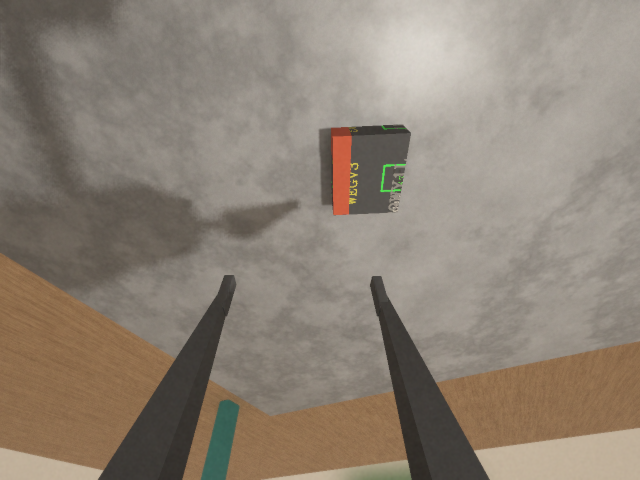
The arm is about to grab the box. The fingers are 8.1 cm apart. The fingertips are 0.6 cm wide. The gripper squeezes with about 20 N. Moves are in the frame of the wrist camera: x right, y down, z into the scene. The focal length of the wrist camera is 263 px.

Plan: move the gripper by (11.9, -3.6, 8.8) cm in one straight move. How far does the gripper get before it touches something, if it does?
All the way

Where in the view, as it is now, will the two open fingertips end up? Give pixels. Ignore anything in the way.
(394, 227) and (479, 228)

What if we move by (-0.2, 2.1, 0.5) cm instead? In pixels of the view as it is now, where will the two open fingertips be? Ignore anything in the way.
(235, 312) and (365, 312)

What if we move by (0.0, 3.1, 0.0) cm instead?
(235, 331) and (370, 331)

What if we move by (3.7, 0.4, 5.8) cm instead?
(303, 274) and (401, 275)

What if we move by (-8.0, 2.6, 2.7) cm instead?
(132, 310) and (250, 310)
